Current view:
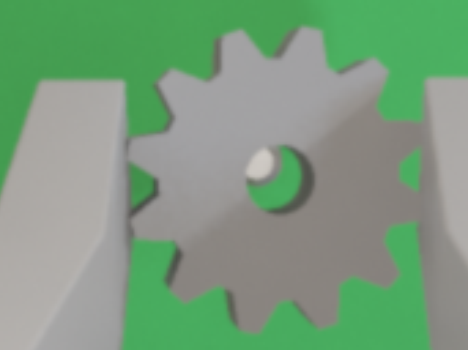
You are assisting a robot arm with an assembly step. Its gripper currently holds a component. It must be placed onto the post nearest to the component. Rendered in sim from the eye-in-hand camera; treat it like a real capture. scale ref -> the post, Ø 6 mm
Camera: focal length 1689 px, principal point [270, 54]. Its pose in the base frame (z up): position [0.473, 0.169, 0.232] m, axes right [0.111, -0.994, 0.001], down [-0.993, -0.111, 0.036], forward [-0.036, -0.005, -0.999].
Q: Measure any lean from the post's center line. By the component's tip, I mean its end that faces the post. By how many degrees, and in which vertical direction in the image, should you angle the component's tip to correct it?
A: 4° up
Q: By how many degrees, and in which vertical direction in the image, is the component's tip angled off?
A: 4° down
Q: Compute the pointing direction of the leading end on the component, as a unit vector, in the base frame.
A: [-0.08, 0.12, -0.99]
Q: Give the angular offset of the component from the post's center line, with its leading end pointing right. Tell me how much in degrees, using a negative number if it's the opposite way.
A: -7
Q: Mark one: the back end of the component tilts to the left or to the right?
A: right
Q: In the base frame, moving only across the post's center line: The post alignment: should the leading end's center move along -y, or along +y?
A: +y
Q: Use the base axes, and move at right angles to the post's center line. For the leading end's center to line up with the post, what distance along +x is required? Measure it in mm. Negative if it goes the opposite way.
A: 0.5
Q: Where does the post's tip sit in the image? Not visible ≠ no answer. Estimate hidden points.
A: [256, 162]
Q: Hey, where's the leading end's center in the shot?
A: [268, 175]
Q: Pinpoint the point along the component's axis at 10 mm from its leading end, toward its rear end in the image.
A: [280, 179]
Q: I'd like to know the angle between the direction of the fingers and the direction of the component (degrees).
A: 35
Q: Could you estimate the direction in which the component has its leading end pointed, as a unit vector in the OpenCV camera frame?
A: [-0.13, 0.03, 0.99]
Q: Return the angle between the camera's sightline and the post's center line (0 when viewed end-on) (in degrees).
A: 6
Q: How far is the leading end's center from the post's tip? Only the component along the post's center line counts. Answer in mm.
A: Unclear when looking along the axis: roughly 0 to 21 mm. A side view would settle it.
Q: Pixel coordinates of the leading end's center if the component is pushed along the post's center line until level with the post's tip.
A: [268, 167]
